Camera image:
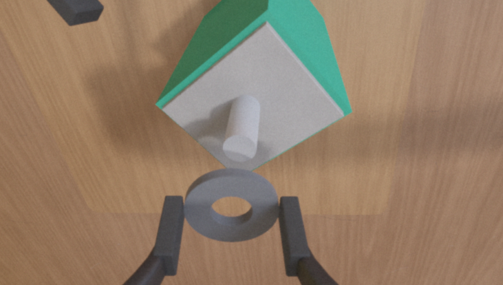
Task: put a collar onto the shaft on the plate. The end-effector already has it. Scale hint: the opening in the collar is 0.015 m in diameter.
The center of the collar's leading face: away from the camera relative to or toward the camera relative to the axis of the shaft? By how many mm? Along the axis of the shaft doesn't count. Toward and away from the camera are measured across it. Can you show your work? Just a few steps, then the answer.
Leading end at (231, 202), shaft at (239, 148)
Gap along the axis ≈ 12.0 mm
Pushed straight on, it lands at (234, 179)
Its miss has a component of 31.0 px away from the camera
Scale that way ≈ 2.01 px/mm
Offset = 31.0 / 2.01 = 15.4 mm
Answer: away, 15.4 mm
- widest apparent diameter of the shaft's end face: 34 px
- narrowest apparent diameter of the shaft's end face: 26 px
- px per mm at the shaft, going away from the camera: 2.2
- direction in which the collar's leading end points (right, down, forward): [0.01, -0.57, 0.82]
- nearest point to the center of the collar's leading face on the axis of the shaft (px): (236, 171)
